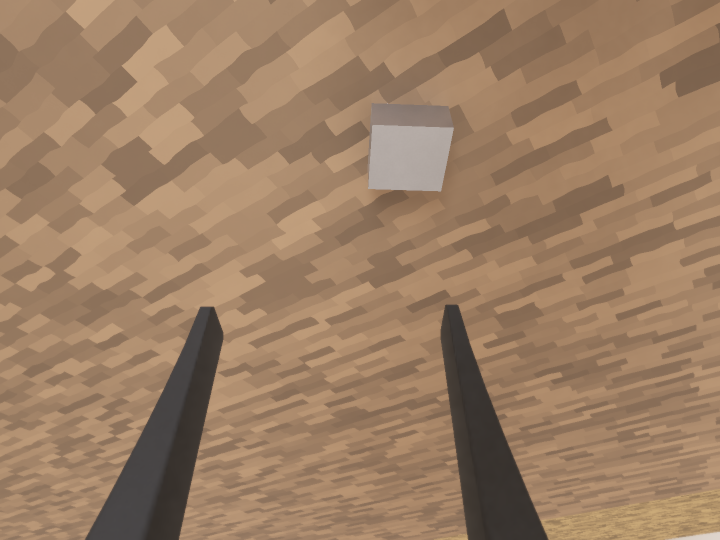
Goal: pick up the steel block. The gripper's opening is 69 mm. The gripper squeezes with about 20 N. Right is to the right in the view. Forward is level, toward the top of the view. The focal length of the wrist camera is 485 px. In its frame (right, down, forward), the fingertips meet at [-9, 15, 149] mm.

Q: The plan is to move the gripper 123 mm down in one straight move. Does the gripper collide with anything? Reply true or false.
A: true
